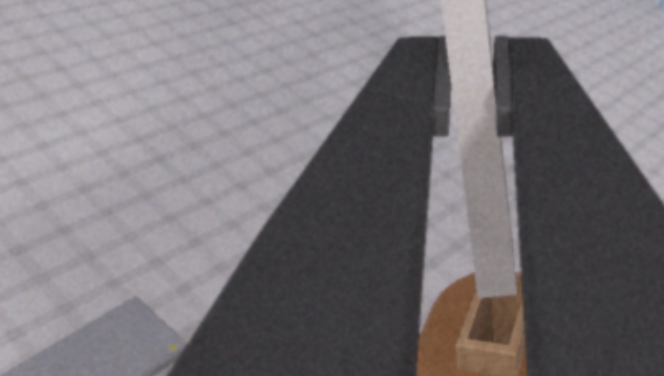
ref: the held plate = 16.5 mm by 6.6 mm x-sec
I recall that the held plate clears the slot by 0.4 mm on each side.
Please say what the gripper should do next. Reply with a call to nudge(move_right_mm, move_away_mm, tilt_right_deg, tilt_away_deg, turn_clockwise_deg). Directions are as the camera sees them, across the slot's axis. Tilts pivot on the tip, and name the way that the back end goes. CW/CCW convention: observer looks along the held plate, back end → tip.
nudge(0.1, 0.3, 4, -7, 14)

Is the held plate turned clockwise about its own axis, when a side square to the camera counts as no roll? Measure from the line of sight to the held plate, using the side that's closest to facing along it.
yes
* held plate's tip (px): (496, 269)
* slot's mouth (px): (498, 306)
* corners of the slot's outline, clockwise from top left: (490, 272), (527, 277), (508, 345), (467, 338)
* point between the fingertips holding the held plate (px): (473, 47)
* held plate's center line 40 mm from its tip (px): (472, 58)
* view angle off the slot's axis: 48 degrees
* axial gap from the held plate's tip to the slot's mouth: 8.6 mm
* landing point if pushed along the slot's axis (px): (498, 308)
